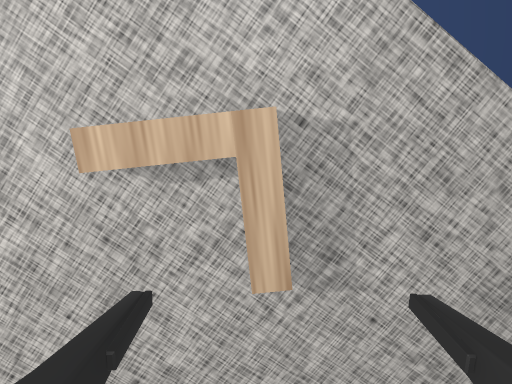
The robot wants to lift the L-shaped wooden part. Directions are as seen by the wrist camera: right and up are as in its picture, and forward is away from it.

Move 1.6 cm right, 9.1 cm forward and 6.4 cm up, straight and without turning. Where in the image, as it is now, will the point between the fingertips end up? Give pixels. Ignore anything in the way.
(295, 142)

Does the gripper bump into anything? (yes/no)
yes
